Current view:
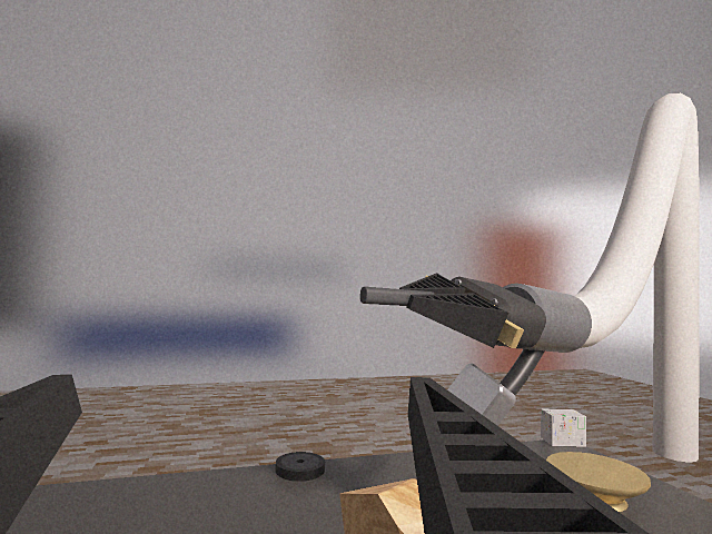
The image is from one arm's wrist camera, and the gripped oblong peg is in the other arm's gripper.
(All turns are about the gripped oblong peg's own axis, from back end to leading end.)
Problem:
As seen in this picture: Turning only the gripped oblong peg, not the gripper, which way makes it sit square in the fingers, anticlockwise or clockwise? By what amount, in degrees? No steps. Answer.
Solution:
clockwise, 21 degrees
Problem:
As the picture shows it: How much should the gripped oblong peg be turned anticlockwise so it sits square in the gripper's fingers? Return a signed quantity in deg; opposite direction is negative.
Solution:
-21
